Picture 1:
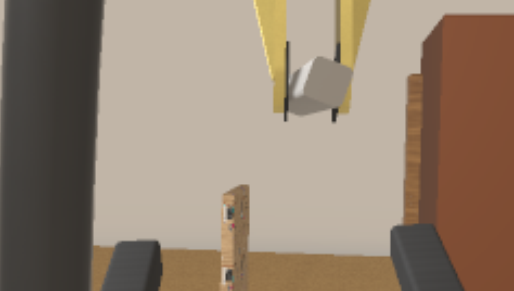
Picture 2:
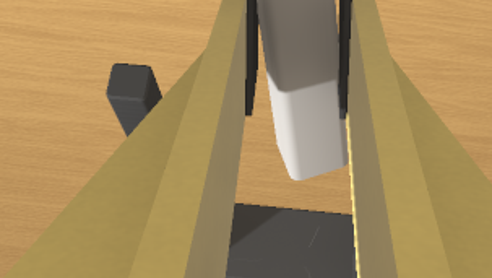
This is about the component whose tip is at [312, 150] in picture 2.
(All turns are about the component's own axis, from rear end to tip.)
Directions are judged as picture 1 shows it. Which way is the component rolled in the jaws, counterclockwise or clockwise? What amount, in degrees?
clockwise, 19 deg
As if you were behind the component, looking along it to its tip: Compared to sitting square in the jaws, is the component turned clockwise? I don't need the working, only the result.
no
